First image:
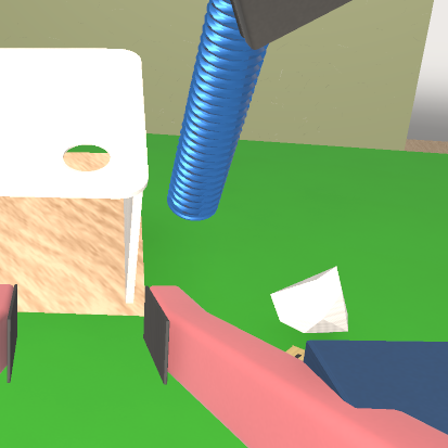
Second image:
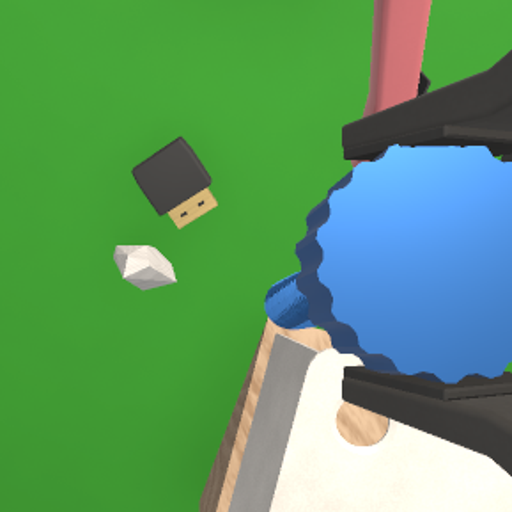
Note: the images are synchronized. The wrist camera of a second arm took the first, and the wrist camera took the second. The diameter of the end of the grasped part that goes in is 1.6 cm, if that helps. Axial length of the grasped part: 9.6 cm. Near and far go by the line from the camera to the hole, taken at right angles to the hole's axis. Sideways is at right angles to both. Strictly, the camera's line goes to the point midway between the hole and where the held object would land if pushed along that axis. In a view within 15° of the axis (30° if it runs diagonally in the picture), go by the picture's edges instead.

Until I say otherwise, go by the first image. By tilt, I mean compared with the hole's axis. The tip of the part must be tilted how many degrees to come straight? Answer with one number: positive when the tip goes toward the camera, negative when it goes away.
+7.4°

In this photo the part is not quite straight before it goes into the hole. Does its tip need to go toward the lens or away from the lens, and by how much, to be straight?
Toward the lens, 7.4°

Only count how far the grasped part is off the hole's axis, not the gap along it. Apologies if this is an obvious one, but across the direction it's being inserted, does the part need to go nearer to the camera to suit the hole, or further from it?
further

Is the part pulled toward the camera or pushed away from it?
pulled

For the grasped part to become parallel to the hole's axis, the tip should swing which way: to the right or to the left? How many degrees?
3.0° right

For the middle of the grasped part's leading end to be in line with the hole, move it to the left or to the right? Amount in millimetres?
35.1 mm left
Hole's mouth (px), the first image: (86, 154)
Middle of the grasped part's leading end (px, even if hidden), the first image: (191, 202)
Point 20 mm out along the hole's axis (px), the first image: (87, 105)
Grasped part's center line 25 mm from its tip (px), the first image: (207, 143)
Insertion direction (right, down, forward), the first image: [0.03, 0.73, 0.68]
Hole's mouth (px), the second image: (363, 422)
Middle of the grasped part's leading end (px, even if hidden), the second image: (289, 304)
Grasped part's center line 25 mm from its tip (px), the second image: (312, 297)
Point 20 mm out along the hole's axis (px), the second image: (390, 440)
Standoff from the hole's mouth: 5.1 mm
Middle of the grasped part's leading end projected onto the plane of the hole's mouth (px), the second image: (285, 303)
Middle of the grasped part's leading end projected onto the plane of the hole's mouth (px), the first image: (190, 214)

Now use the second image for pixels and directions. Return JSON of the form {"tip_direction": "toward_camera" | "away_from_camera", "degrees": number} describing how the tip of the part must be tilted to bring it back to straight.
{"tip_direction": "toward_camera", "degrees": 4.0}

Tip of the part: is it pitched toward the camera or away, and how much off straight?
Away, 4.0°

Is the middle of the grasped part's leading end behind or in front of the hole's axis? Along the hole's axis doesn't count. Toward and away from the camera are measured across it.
In front

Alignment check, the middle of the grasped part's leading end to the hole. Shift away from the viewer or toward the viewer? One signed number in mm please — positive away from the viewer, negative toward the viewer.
38.4
